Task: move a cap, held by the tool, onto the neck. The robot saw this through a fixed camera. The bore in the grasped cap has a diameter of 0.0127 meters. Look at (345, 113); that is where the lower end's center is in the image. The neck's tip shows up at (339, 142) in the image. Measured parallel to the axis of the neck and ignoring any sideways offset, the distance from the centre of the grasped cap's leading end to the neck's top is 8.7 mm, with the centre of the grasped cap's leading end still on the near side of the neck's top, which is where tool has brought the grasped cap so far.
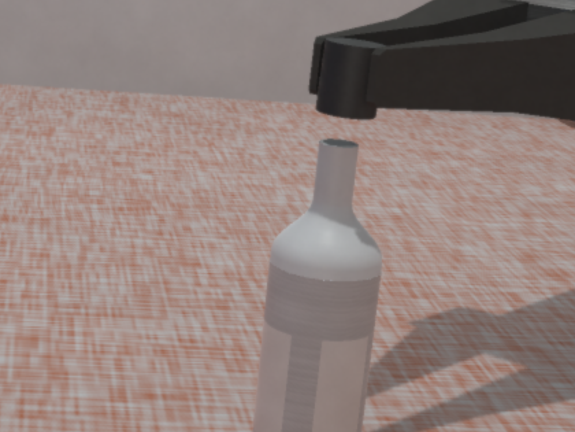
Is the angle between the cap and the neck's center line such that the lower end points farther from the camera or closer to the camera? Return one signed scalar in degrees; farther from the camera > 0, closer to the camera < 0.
-0.8
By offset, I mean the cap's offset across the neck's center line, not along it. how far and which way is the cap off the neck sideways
0.9 mm right
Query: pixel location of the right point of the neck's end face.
(358, 144)
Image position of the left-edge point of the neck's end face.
(319, 140)
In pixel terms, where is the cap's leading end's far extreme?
(345, 109)
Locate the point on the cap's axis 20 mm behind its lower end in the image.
(356, 44)
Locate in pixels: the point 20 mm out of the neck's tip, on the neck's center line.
(346, 74)
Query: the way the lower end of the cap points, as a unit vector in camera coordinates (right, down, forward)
[-0.12, 0.95, 0.28]
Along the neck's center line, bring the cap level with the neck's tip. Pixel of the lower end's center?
(342, 143)
